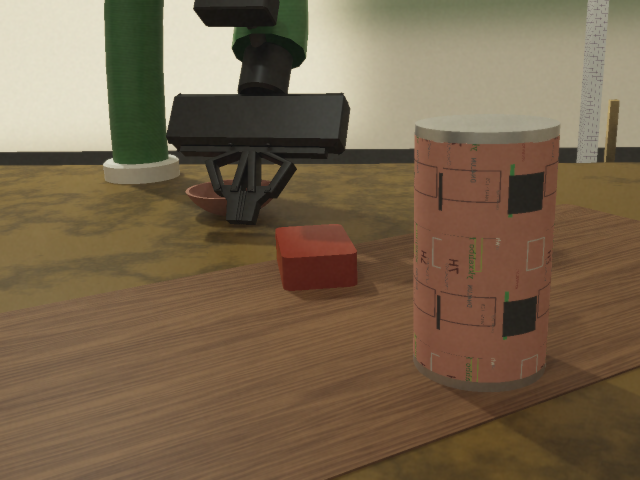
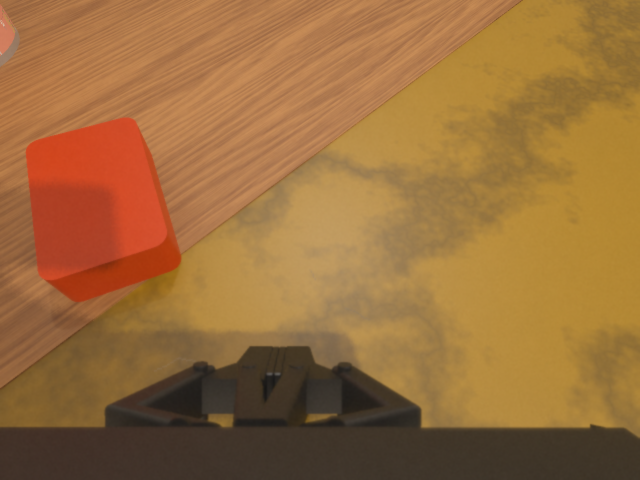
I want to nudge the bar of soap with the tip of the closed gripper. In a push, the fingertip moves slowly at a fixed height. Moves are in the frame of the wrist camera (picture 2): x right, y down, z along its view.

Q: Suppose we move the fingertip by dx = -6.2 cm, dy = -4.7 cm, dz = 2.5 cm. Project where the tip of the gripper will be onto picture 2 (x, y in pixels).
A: (142, 237)

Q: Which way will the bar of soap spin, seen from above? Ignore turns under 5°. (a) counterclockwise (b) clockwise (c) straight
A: c

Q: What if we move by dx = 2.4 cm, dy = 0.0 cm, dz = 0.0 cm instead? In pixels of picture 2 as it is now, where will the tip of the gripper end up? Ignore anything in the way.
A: (342, 360)
